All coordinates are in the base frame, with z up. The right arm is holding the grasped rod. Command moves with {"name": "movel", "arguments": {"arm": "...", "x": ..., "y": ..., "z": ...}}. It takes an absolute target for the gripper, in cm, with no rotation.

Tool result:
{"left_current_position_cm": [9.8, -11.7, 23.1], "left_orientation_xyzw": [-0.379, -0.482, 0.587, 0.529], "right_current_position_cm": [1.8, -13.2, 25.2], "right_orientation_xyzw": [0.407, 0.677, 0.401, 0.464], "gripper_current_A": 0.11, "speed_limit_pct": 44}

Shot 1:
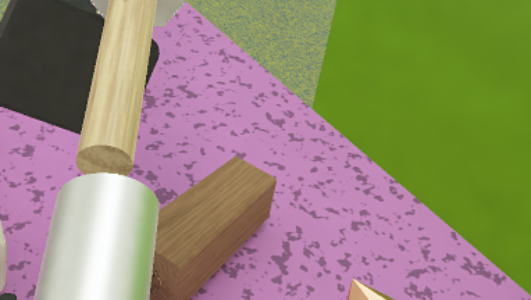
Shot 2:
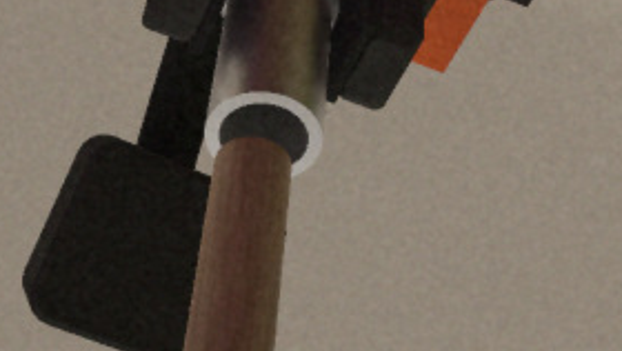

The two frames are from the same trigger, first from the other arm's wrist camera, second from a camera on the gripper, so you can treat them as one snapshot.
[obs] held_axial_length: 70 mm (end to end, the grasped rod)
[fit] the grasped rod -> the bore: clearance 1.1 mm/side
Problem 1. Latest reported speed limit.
44%
